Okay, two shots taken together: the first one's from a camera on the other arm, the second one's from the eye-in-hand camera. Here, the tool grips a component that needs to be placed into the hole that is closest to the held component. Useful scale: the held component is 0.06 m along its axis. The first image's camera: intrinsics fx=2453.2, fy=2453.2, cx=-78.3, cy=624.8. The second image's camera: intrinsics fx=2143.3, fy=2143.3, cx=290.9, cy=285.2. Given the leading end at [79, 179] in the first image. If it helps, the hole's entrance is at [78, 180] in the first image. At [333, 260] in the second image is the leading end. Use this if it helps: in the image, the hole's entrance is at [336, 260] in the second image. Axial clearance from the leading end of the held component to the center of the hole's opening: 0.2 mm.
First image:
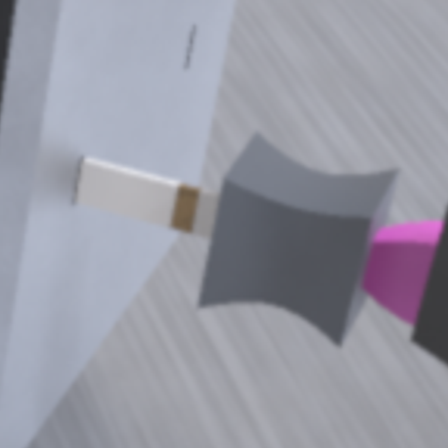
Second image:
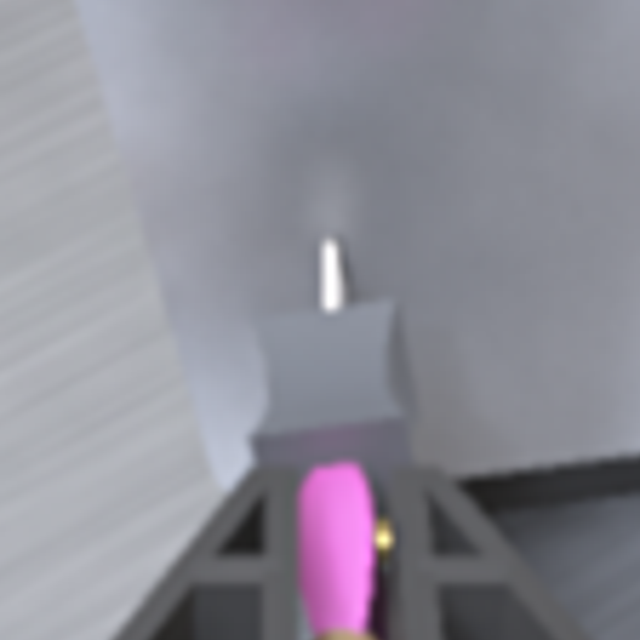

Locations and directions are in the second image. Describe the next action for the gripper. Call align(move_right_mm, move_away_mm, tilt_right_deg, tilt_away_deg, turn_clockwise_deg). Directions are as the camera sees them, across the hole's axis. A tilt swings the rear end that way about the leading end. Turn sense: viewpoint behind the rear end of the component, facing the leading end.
align(0.2, 0.1, 0, 0, 0)

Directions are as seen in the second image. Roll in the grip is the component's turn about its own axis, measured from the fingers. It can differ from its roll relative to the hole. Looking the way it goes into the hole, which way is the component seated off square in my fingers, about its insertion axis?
Counterclockwise

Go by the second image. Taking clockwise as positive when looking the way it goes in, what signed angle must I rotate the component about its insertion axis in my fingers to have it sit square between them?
11°
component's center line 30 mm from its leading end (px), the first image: [389, 263]
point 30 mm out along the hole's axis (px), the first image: [387, 264]
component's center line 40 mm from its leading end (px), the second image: [343, 603]
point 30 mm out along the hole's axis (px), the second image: [342, 505]
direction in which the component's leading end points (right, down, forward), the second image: [0.00, -0.63, 0.78]
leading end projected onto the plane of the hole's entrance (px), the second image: [333, 259]
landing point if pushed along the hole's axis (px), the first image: [78, 179]
